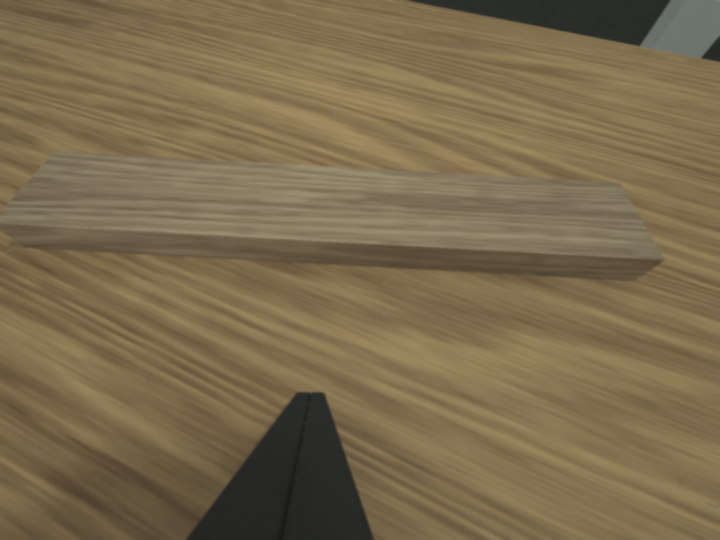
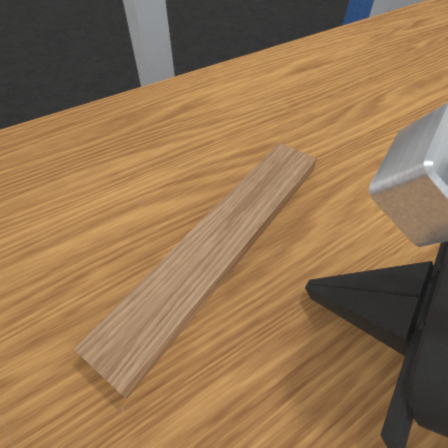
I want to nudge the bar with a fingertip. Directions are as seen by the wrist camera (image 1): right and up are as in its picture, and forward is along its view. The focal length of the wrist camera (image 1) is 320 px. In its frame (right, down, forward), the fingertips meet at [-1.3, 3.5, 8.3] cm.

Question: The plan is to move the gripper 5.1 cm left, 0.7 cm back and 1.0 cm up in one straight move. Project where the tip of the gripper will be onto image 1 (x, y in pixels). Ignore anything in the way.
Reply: [89, 374]

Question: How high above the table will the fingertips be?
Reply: 1.7 cm

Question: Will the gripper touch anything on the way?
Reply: No

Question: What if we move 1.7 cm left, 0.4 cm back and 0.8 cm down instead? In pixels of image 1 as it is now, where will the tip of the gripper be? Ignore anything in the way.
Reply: [238, 443]
